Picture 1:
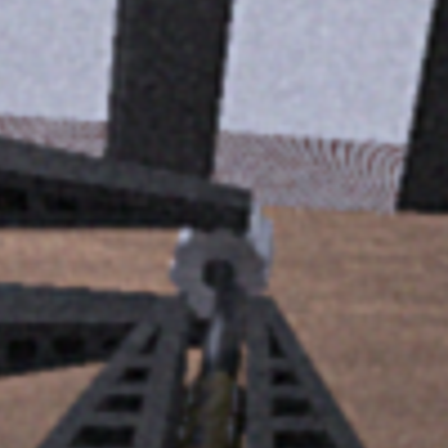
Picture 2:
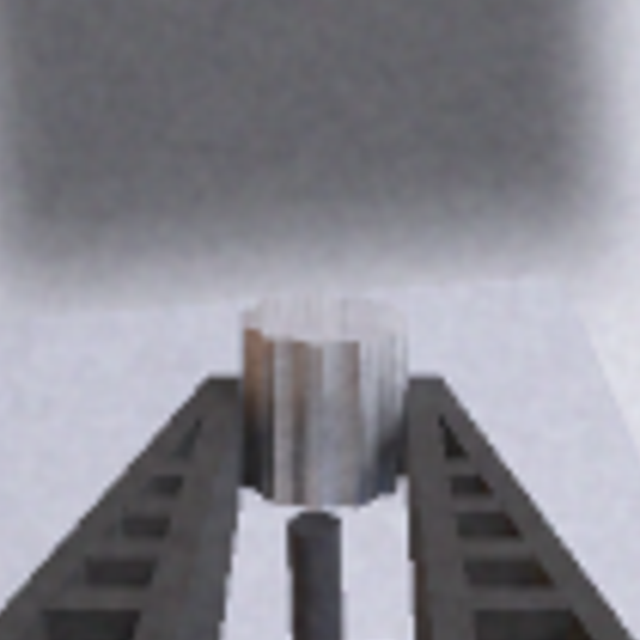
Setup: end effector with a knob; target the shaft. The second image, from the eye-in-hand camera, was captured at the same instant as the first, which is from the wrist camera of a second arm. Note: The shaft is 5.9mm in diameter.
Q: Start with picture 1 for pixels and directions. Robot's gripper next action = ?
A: Tilt the knob's back end 3 degrees away from the camera, pivoting on its leading end. Move the knob 2.7 mm right and 0.9 mm away from the camera. Then slide it straight on.
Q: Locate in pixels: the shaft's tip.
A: (231, 298)
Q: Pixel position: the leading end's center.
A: (219, 275)
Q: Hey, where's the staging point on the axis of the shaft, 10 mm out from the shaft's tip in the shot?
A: (234, 276)
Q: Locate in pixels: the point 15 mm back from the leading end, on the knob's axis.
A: (228, 242)
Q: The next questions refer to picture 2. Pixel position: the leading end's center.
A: (322, 475)
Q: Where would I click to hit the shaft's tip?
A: (313, 523)
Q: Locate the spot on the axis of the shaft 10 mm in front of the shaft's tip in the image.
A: (309, 438)
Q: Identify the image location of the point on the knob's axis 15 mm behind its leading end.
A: (323, 339)
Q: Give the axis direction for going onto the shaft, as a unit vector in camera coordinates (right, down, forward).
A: [0.02, 0.95, 0.33]
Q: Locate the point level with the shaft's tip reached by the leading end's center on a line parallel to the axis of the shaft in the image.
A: (324, 534)
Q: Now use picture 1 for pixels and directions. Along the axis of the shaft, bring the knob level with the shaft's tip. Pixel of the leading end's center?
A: (216, 290)
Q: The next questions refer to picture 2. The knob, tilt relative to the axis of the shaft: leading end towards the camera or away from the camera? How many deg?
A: Towards, 2 degrees
